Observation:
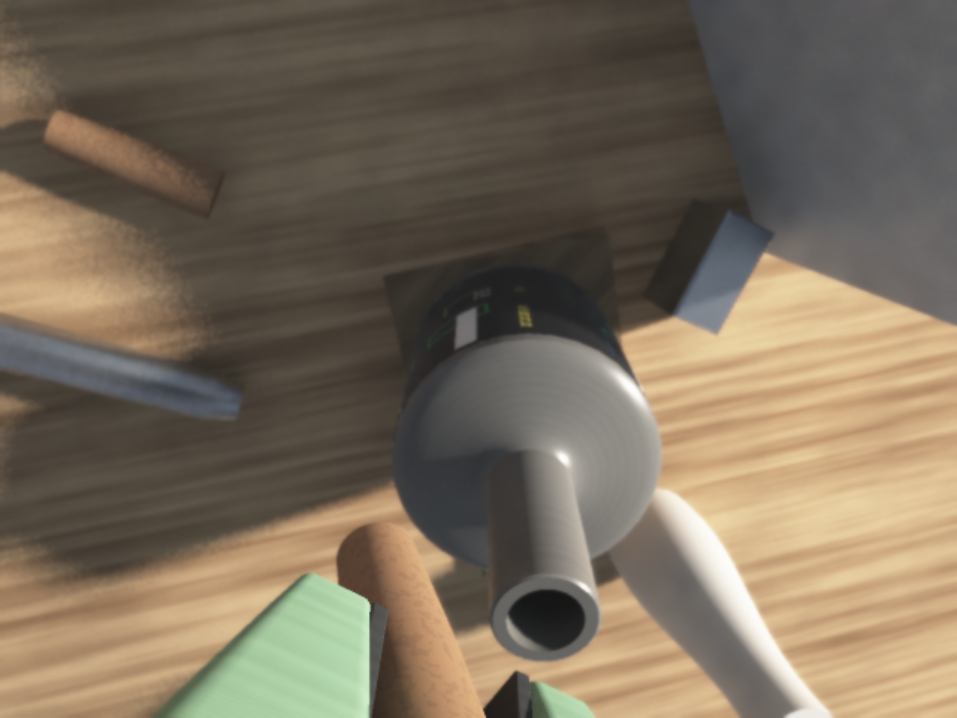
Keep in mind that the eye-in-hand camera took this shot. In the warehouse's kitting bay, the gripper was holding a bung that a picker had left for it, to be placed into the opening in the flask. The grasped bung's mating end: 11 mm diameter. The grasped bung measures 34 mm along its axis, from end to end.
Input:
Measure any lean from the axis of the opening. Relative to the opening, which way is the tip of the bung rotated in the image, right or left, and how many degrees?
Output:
Left, 15.9 degrees

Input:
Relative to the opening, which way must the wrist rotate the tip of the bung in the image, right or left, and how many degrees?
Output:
Right, 15.9 degrees

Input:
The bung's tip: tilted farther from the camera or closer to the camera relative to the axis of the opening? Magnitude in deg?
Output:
0.8 deg closer

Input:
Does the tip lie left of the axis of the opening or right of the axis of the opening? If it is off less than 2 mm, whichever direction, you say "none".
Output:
Left

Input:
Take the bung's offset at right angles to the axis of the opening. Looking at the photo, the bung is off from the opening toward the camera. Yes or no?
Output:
Yes

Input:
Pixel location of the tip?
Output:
(375,554)

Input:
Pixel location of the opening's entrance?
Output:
(545,620)

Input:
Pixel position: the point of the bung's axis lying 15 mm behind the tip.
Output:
(399,648)

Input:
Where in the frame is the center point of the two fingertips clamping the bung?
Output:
(418,682)

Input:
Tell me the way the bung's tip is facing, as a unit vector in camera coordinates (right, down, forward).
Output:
[-0.28, -0.38, 0.88]

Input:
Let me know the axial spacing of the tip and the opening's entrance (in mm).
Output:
12.1

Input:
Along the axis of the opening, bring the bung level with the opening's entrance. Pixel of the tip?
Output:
(387,497)
